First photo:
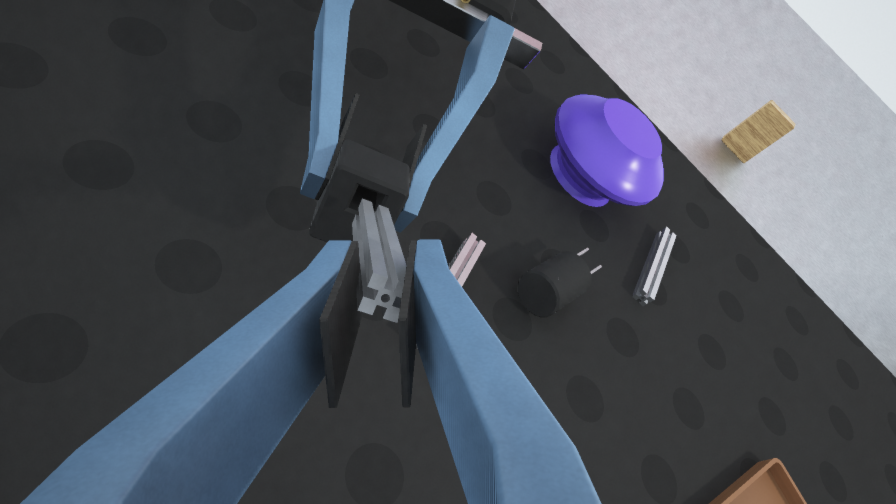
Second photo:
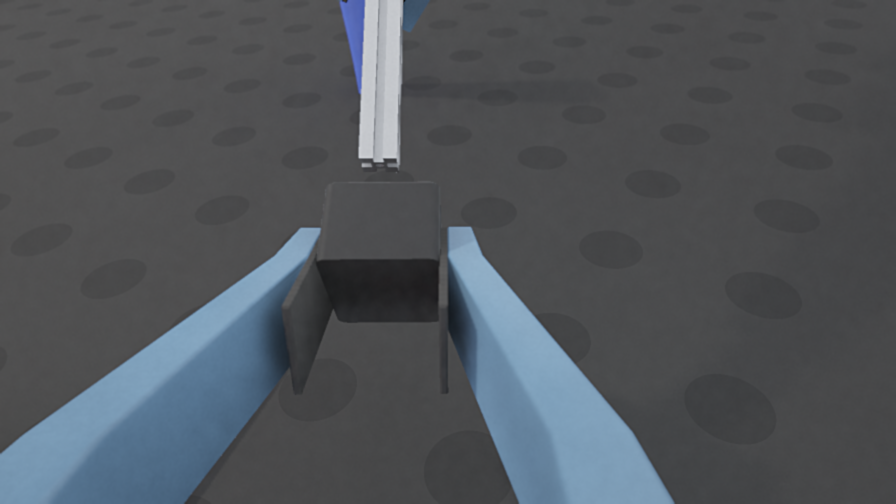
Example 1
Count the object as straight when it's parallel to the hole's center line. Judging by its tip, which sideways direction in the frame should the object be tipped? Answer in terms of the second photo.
Left
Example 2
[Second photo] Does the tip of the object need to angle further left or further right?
Further left
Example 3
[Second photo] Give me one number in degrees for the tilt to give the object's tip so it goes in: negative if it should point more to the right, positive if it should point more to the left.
+2°
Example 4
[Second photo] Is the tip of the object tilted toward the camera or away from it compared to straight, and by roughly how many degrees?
Away from the camera, 18°
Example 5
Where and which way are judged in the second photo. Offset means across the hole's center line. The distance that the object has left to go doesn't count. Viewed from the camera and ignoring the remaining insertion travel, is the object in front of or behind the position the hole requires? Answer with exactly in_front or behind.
in_front
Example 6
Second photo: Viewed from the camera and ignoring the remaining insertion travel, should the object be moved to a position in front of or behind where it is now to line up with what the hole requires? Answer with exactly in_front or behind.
behind
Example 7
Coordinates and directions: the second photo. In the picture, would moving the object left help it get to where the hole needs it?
No
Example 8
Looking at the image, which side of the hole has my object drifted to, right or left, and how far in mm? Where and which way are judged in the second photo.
Left, 1.8 mm
